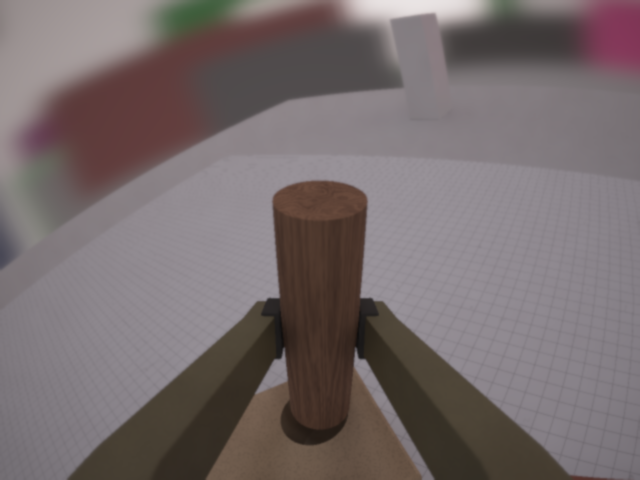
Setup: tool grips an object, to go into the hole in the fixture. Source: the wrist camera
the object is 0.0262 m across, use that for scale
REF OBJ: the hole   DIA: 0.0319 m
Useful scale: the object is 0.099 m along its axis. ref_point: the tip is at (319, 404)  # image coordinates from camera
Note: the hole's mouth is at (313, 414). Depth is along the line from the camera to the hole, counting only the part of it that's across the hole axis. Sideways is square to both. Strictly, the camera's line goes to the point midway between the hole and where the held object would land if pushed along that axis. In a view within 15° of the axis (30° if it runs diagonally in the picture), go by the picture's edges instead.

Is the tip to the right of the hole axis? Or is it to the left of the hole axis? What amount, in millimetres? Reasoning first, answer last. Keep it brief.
Tip at (319, 404), hole at (313, 414)
Gap along the axis ≈ 5.0 mm
Pushed straight in, it lands at (322, 410)
Its miss has a component of 10.2 px to the right
Scale that way ≈ 2.19 px/mm
Offset = 10.2 / 2.19 = 4.7 mm
Final answer: 4.7 mm right
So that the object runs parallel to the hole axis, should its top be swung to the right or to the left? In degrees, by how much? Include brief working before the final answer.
Tip at (319, 404)
50 mm back along its center line: (319, 326)
If it were straight, that would be at (284, 330)
The difference has a component of 33.0 px to the right
At about 2.84 px/mm, that's 33.0 / 2.84 = 11.6 mm
Its top leans asin(11.6 / 50) = 13° that way, so its tip points to the left
Final answer: 13° left
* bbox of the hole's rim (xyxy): [280, 387, 348, 445]
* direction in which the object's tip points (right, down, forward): [0.00, 0.86, 0.52]
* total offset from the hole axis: 4.6 mm
